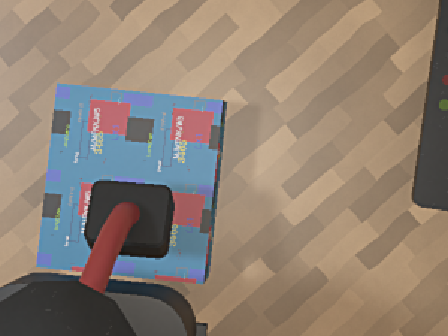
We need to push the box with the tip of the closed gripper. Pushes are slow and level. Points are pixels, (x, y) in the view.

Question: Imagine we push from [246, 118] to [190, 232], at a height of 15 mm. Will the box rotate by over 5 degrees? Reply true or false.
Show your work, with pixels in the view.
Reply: In the view, it goes mostly down.
The center of mass is at [134, 181].
The push's line passes right of the center of mass.
Pushing down, right of the center of mass, turns it clockwise.
Answer: true
